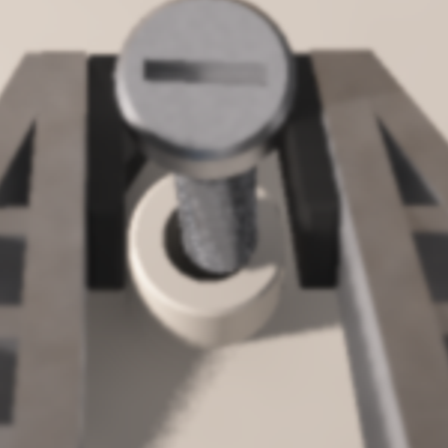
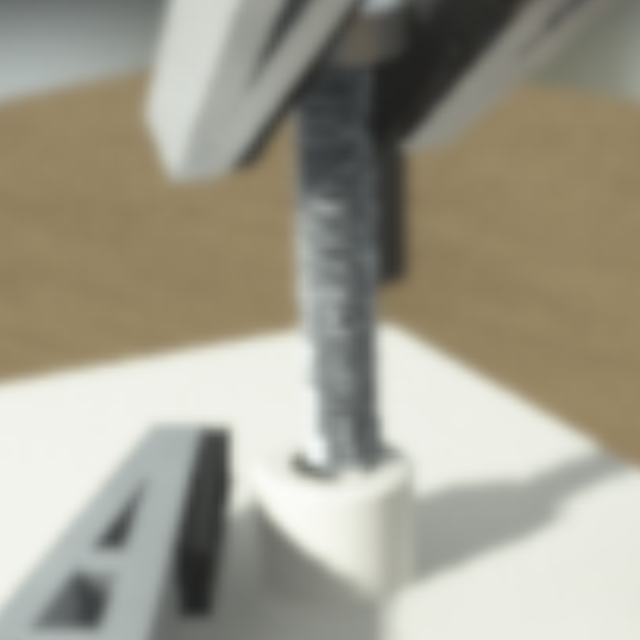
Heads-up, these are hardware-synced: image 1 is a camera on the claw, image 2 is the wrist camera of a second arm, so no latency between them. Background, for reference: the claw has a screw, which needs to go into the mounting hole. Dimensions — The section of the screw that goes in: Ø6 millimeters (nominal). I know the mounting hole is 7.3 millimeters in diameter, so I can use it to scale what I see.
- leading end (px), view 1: (221, 237)
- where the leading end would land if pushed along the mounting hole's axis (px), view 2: (345, 460)
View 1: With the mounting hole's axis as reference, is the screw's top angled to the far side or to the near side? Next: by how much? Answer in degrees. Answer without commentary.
near side, 3 degrees
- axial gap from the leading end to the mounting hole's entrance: 0.3 mm
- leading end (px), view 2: (345, 456)
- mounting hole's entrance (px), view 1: (208, 238)
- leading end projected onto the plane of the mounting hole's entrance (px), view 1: (221, 239)
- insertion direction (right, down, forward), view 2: [0.01, 0.93, 0.37]
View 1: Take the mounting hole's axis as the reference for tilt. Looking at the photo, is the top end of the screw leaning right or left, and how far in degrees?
Left, 3°
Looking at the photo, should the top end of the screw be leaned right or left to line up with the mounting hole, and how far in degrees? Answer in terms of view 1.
Right, 3°
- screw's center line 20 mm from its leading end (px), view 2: (334, 214)
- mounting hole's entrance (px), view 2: (334, 462)
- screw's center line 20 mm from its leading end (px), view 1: (213, 157)
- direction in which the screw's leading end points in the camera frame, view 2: [0.03, 0.91, 0.42]
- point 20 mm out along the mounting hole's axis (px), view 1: (214, 146)
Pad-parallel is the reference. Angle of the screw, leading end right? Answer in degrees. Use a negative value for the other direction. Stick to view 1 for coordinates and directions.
4
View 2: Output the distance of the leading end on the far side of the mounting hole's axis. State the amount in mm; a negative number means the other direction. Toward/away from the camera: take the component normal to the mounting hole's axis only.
0.4
